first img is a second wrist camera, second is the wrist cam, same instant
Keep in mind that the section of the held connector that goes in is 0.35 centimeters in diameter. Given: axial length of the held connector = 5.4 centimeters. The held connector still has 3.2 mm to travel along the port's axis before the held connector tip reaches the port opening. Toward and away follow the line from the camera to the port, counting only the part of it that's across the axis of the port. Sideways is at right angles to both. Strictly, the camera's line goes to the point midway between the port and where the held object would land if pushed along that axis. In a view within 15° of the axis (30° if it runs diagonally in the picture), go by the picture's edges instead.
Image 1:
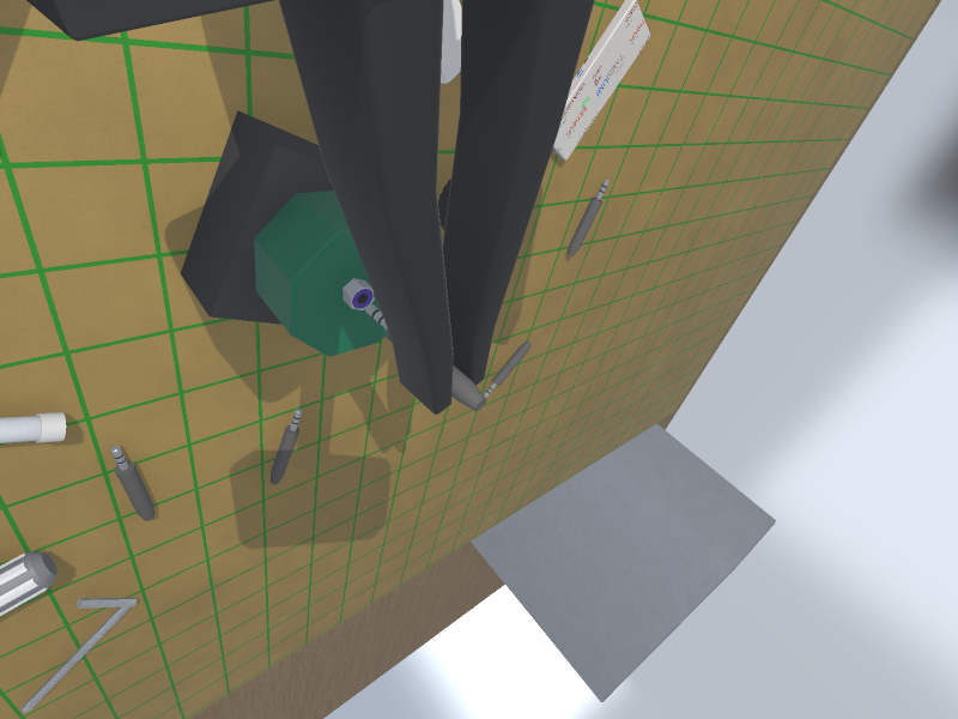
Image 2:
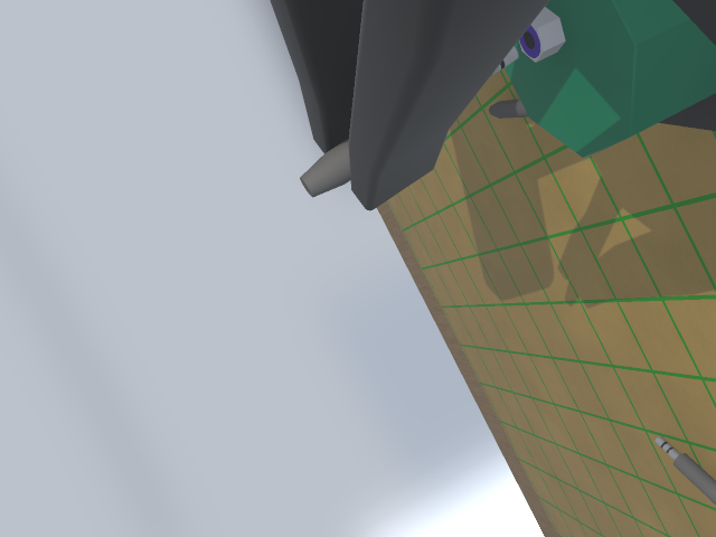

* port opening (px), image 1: (362, 298)
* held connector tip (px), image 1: (368, 307)
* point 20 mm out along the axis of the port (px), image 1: (394, 331)
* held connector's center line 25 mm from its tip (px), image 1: (416, 348)
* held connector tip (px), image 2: (515, 50)
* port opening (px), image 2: (529, 40)
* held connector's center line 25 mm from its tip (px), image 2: (421, 112)
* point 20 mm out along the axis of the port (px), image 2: (449, 78)
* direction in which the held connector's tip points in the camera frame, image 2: [0.82, -0.56, 0.13]
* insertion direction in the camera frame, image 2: [0.88, -0.45, 0.17]
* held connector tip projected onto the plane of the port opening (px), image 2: (527, 44)
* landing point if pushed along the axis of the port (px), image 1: (363, 302)

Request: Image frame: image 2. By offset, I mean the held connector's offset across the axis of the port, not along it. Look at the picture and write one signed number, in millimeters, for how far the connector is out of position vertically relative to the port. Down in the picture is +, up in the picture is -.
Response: +0.7 mm

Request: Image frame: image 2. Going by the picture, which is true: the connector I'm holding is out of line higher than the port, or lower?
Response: lower

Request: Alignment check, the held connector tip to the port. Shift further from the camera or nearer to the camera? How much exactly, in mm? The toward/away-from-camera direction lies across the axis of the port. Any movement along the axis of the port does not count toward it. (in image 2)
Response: 1.4 mm nearer

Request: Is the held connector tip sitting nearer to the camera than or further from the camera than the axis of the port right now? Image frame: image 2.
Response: further

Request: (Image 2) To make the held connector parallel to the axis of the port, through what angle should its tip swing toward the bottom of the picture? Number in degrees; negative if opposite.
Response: 7.2

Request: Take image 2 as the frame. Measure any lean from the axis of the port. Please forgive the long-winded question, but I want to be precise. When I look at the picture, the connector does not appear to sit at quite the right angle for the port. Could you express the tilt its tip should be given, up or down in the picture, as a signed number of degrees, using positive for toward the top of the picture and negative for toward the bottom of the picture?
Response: -7.2°

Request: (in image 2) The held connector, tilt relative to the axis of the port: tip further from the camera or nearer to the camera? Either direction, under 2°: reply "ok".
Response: ok

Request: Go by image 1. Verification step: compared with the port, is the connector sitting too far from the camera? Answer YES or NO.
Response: YES

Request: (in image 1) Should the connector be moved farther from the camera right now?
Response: No
